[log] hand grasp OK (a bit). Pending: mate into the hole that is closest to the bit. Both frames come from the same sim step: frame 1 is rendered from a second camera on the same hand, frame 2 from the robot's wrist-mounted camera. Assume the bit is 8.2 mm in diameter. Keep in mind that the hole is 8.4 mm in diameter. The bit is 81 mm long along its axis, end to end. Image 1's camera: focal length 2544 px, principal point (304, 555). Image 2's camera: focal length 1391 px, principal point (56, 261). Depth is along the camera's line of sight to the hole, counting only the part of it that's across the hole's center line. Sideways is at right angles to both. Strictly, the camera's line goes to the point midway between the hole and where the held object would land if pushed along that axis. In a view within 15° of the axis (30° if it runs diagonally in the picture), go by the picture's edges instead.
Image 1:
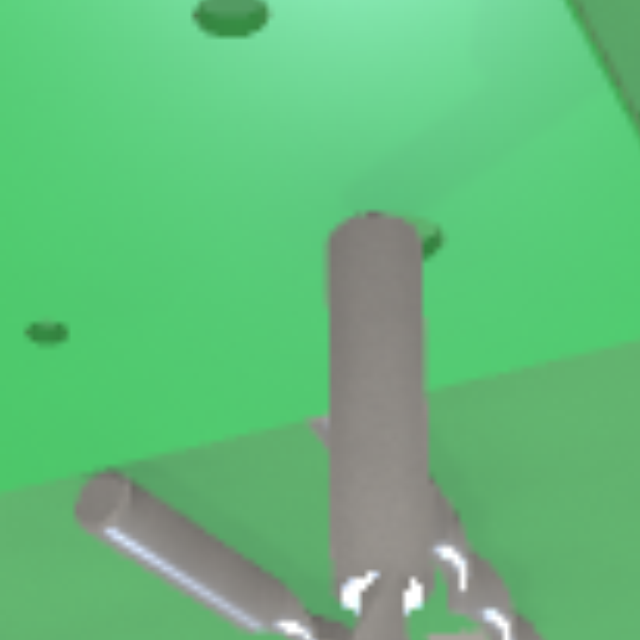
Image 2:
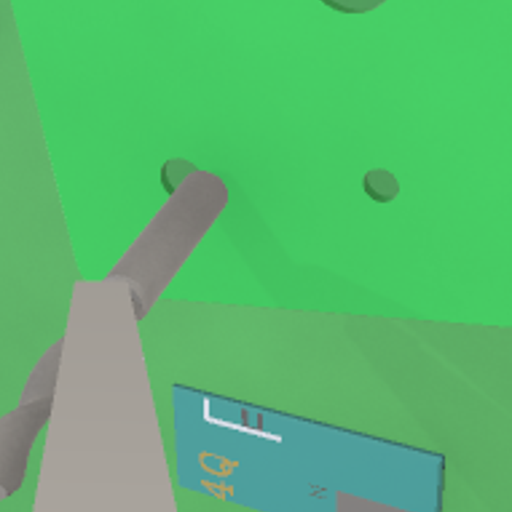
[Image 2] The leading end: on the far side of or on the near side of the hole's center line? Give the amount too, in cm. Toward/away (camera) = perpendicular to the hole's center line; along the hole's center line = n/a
Near side, 0.48 cm

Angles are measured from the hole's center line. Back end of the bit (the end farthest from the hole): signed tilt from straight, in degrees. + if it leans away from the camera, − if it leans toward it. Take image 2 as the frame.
-4°

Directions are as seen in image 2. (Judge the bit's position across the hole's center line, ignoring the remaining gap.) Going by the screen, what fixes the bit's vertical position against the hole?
Bring it higher

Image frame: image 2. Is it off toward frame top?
No

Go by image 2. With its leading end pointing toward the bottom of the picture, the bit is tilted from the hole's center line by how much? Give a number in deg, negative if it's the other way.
-4
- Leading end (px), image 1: (373, 236)
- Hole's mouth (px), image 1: (396, 241)
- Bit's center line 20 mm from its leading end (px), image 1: (378, 424)
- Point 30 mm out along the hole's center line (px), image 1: (414, 539)
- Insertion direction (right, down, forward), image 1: [-0.03, -0.90, 0.44]
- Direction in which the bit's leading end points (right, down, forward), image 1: [0.00, -0.85, 0.53]
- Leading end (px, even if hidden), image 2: (206, 190)
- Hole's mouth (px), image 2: (182, 180)
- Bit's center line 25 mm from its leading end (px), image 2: (150, 263)
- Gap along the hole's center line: 0.33 cm
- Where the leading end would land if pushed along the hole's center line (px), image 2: (215, 181)
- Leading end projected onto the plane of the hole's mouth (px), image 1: (372, 204)

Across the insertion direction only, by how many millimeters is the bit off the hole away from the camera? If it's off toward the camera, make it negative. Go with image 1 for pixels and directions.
-6.0 mm

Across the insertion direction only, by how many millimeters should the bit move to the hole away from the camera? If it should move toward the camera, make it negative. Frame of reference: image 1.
+6.0 mm
